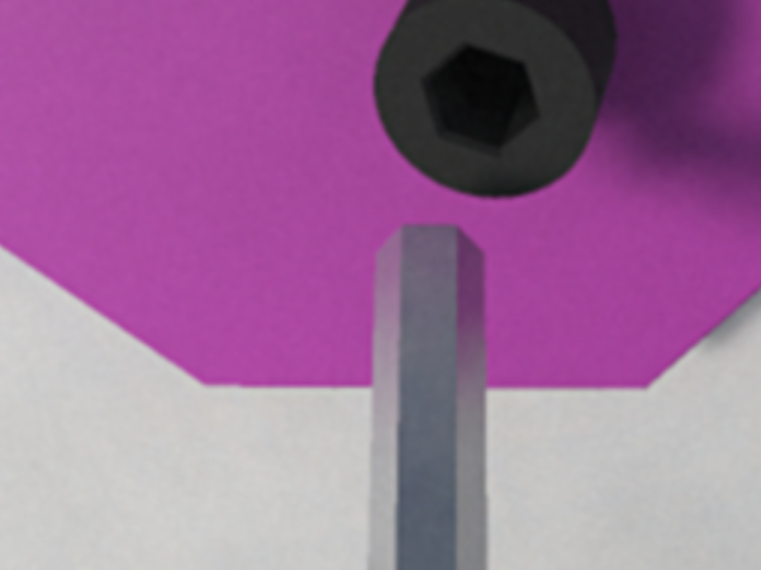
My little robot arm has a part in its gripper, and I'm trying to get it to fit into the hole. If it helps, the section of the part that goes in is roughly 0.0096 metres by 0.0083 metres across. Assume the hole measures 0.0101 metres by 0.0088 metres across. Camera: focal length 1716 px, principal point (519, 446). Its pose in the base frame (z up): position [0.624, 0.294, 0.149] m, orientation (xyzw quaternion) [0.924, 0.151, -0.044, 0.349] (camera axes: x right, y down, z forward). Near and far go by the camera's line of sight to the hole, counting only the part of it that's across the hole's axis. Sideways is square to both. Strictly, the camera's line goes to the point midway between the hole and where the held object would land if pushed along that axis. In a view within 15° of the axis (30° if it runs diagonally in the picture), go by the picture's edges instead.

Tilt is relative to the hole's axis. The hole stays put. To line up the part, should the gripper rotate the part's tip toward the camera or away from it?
Rotate the tip 17° away from the camera.
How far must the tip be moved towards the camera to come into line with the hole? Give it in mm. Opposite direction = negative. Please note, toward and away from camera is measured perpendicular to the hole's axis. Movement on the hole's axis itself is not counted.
13
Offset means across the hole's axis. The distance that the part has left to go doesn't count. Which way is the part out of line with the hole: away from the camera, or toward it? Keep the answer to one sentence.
It is out of line away from the camera.
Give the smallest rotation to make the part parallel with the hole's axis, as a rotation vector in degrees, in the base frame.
[-18, -16, 0]
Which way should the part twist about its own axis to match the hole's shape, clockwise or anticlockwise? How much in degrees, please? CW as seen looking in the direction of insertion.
12 degrees clockwise
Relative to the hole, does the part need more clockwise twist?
Yes.
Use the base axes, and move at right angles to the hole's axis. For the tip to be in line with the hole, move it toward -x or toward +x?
+x
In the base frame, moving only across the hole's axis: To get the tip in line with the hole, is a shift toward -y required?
no
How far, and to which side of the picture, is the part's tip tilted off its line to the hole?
18° to the left
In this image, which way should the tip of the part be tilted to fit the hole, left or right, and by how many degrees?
Right, 18 degrees
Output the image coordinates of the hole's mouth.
(483, 100)
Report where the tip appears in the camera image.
(430, 247)
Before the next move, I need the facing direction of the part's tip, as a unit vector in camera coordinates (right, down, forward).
[-0.02, -0.88, 0.47]
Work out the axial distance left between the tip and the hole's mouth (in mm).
5
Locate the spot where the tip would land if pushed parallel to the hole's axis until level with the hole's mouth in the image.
(442, 219)
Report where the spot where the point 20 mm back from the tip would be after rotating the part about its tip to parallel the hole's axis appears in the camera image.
(373, 384)
